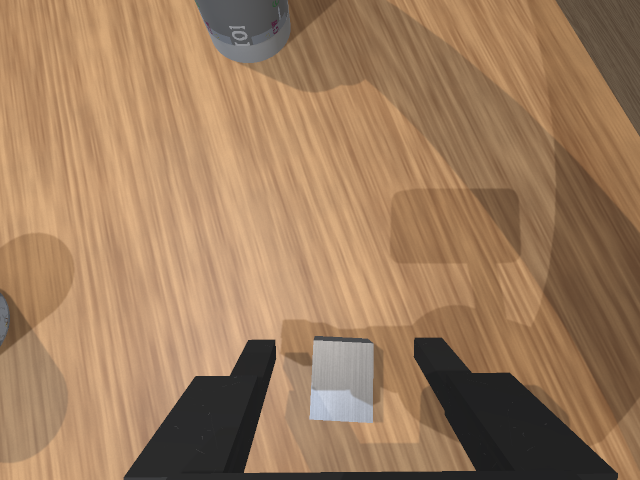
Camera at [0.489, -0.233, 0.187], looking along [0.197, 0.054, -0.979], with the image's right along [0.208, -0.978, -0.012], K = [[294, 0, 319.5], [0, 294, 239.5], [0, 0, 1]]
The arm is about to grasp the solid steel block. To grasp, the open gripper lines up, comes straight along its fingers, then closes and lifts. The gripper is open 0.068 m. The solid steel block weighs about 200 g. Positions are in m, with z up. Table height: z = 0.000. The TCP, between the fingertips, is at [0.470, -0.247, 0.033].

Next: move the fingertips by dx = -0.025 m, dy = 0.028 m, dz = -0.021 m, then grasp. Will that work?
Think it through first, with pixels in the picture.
Open fingertips: [222, 377] and [345, 375]
Their height above the table: 0.012 m
Way in: a finger hits the solid steel block at [370, 395].
Answer: No.

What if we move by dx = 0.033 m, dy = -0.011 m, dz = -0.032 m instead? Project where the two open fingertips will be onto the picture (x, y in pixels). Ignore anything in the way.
[314, 290] and [423, 288]

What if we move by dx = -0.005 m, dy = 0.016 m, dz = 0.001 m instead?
[242, 351] and [380, 349]

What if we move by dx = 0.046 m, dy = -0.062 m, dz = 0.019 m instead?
[426, 280] and [577, 278]

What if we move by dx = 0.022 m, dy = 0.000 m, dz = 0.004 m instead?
[285, 304] and [422, 302]
